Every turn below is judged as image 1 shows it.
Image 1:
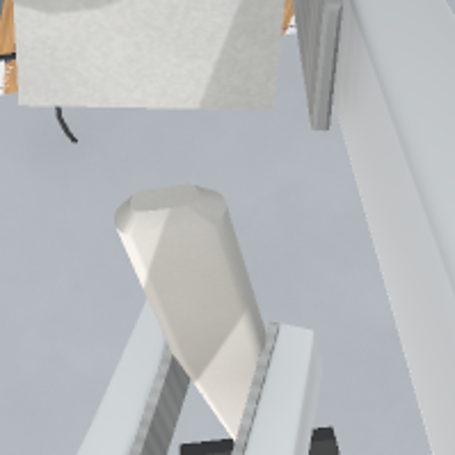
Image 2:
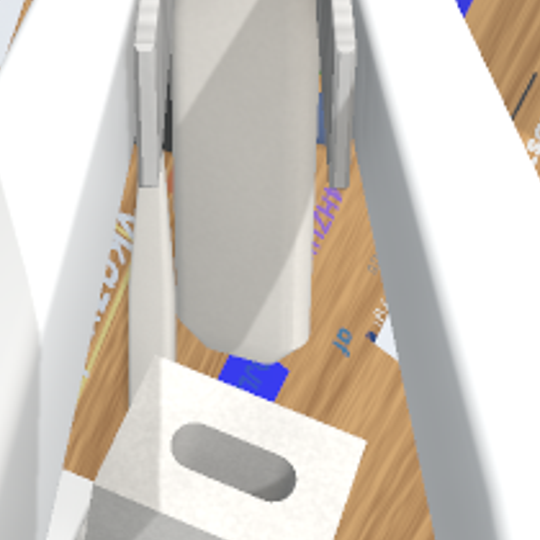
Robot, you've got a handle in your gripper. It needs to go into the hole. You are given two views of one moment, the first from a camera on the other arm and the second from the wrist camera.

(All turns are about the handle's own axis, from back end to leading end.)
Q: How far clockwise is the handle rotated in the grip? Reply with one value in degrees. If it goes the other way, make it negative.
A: -20.6
